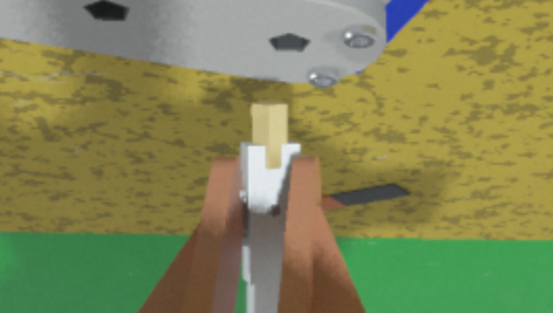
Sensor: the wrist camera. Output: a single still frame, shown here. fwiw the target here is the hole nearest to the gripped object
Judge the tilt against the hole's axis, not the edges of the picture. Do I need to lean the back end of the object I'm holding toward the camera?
Yes.
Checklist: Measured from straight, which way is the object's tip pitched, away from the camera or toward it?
The tip is pitched 31° toward the camera.
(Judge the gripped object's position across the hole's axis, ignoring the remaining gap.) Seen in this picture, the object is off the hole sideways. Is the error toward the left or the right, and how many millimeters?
Toward the left, 2 mm
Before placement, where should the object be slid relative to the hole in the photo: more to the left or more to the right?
It should be slid more to the right.
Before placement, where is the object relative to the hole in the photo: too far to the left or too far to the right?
It's too far to the left.
